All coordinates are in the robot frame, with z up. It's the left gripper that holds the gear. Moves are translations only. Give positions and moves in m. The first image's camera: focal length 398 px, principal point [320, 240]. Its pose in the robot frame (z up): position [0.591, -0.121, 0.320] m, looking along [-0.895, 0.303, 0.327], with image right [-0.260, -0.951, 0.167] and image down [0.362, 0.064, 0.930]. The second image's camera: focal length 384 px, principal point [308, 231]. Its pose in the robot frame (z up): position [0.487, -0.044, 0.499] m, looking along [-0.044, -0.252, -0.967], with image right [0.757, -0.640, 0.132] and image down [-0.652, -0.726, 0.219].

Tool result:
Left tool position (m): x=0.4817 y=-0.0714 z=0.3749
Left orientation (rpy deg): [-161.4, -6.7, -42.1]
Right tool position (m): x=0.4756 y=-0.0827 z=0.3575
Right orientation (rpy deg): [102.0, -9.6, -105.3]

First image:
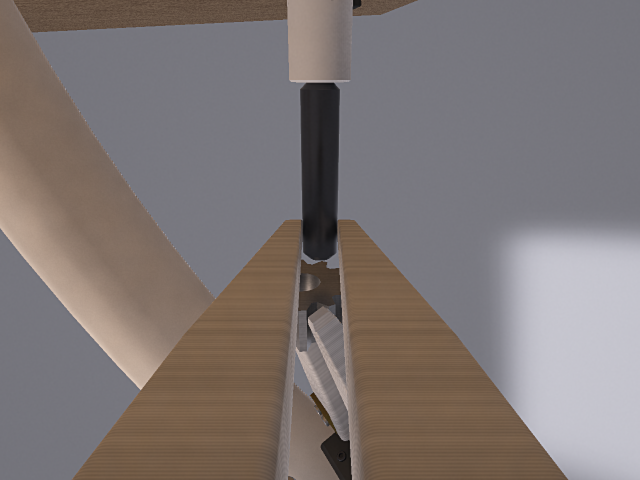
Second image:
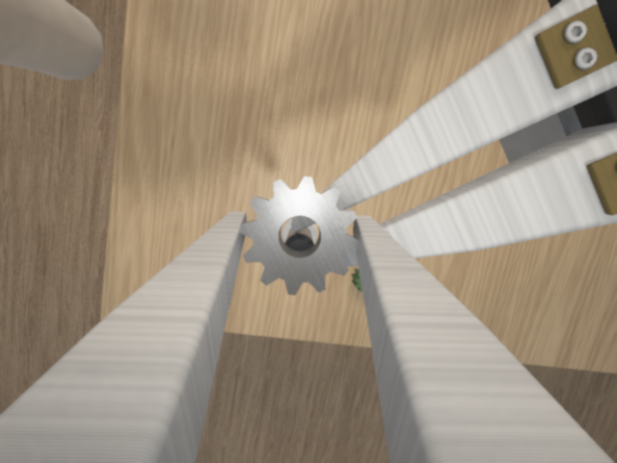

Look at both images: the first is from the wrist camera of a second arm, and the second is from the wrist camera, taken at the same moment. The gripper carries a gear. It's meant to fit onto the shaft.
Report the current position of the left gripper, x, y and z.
x=0.4817 y=-0.0714 z=0.3749
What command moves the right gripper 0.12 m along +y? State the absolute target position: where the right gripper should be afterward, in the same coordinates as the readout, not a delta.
x=0.4756 y=0.0373 z=0.3575
